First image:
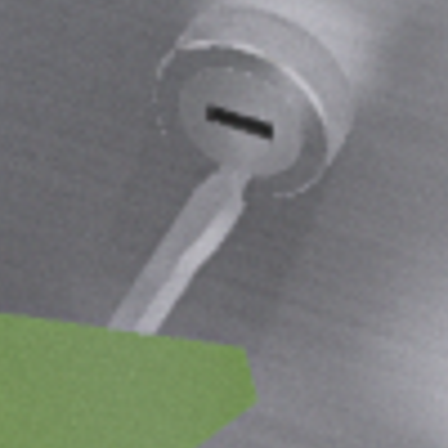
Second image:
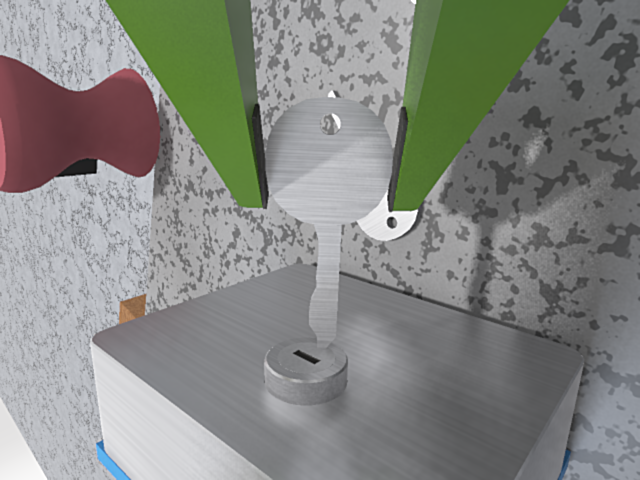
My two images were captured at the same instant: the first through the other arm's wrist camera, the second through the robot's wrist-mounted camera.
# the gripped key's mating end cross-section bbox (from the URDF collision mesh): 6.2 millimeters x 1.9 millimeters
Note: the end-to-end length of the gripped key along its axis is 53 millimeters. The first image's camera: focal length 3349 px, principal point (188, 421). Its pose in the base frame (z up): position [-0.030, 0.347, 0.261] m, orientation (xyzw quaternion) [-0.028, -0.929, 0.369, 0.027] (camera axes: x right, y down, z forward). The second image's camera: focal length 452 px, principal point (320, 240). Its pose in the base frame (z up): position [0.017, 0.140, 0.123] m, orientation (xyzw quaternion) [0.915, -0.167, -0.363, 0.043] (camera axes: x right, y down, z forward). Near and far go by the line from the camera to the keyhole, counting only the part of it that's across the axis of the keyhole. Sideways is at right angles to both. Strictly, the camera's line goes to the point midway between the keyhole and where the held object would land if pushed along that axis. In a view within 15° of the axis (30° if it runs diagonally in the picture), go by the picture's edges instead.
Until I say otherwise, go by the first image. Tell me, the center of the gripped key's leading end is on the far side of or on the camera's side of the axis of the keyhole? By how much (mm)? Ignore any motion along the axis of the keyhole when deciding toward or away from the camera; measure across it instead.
Far side, 5 mm
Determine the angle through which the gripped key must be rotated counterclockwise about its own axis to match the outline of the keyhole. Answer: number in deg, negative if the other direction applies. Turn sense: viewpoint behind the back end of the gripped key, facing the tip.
-39.4
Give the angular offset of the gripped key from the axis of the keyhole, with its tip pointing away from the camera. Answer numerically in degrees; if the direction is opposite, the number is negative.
-1.1
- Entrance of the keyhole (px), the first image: (240, 122)
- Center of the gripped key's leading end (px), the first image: (240, 167)
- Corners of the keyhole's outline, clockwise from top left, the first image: (207, 103), (273, 123), (272, 141), (206, 120)
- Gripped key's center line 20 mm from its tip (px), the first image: (149, 309)
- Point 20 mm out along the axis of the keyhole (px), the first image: (148, 260)
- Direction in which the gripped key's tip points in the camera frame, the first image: [0.41, -0.67, 0.62]
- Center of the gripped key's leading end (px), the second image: (321, 346)
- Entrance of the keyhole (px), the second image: (306, 357)
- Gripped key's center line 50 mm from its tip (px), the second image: (330, 111)
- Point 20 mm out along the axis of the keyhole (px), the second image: (307, 268)
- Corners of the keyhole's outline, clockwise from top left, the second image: (292, 353), (298, 349), (321, 360), (314, 364)
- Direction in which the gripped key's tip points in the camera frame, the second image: [-0.04, 0.96, 0.27]
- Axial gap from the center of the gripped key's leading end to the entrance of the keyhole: 0 mm
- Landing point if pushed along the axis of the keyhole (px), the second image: (321, 347)
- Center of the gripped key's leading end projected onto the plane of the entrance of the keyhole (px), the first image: (241, 166)
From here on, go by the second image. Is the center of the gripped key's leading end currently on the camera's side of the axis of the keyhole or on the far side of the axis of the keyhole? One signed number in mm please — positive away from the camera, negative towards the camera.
4
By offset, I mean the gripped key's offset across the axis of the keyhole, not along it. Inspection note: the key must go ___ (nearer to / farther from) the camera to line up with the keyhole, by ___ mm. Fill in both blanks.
Nearer to, 4 mm
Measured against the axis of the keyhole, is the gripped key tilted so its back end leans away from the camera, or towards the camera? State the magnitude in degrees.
Away, 0.8 degrees
